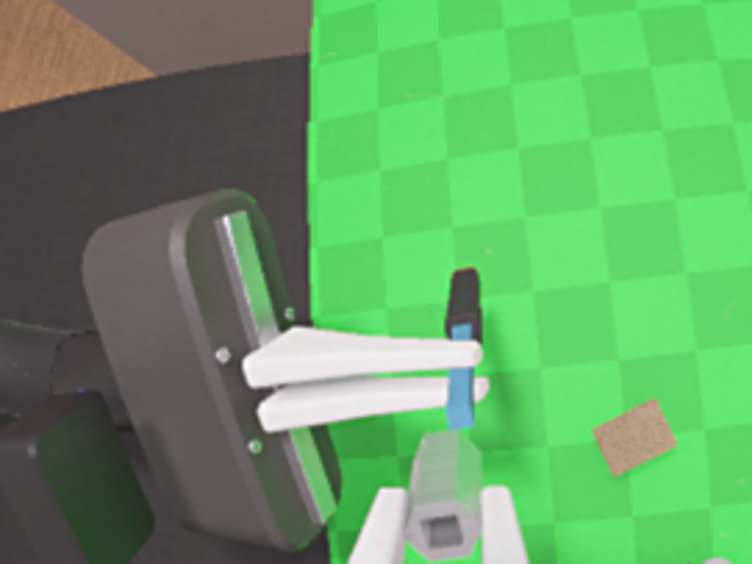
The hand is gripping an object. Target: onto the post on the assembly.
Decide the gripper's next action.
Shift the object 2.2 mm to the right and 5.3 mm away from the viewer. Then slide it straight on.
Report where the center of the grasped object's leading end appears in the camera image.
(447, 457)
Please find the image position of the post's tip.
(459, 417)
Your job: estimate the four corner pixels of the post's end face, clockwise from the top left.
(444, 408), (469, 404), (474, 425), (450, 430)
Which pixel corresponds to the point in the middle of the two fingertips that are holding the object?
(444, 503)
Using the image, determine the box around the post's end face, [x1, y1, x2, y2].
[444, 404, 474, 430]
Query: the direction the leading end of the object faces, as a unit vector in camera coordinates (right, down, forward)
[-0.03, -0.28, 0.96]
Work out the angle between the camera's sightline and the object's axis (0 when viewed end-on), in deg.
30°
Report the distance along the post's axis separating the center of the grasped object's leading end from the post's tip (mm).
29.8 mm
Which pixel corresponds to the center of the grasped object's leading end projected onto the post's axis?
(457, 478)
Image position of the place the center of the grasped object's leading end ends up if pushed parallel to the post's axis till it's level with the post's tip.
(451, 398)
